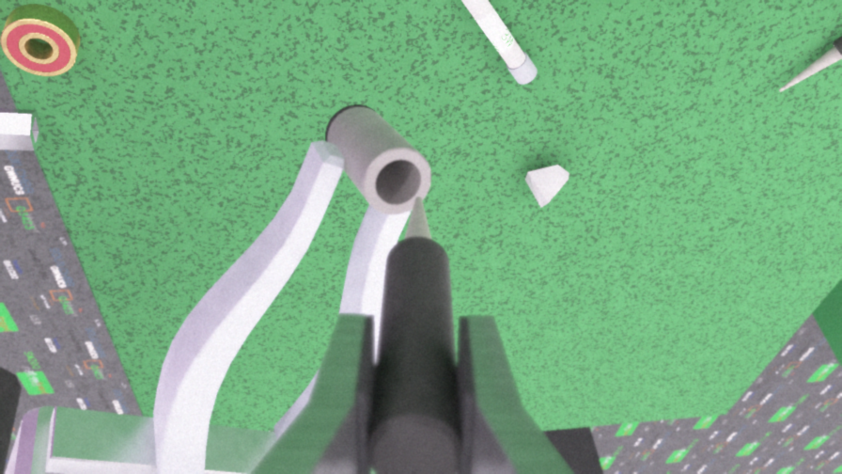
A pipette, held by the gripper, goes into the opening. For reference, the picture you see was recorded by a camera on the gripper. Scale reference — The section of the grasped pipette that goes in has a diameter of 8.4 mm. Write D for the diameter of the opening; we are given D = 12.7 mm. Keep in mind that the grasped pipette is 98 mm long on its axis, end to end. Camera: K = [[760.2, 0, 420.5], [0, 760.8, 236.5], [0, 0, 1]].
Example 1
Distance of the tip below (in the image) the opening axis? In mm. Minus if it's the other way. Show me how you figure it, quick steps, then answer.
Tip at [418, 199], opening at [398, 182]
Gap along the axis ≈ 4.4 mm
Pushed straight in, it lands at [412, 193]
Its miss has a component of 12.7 px down in the image
Scale that way ≈ 3.5 px/mm
Offset = 12.7 / 3.5 = 3.6 mm
Answer: +3.6
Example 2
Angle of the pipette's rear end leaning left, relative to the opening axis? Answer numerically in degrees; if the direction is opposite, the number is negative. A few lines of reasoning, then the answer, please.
Tip at [418, 199]
50 mm back along its center line: [417, 293]
If it were straight, that would be at [503, 291]
The difference has a component of 81.6 px left
At about 4.61 px/mm, that's 81.6 / 4.61 = 17.7 mm
Its rear end leans asin(17.7 / 50) = 21° that way, so its tip points right
Answer: +21
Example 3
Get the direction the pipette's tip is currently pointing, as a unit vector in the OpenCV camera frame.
[0.00, -0.42, 0.91]
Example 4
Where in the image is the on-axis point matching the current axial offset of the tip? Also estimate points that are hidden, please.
[403, 188]
